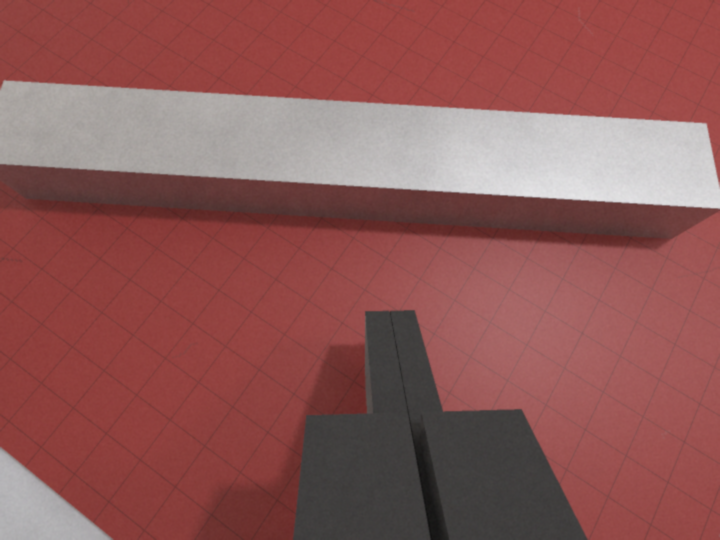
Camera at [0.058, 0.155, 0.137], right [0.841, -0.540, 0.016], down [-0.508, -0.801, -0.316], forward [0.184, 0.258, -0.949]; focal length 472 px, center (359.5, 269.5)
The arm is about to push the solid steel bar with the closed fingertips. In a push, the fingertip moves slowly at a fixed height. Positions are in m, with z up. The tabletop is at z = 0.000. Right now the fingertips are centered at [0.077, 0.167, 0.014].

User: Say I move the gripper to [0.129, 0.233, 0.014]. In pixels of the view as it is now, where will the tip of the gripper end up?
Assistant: [408, 81]

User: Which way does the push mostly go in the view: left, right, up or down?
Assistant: up

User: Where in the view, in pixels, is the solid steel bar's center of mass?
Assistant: [351, 162]

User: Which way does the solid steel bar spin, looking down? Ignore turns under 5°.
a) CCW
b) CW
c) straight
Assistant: a

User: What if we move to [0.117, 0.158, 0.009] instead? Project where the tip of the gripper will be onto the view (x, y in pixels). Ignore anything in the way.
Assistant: [523, 295]

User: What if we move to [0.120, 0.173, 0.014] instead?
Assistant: [504, 242]
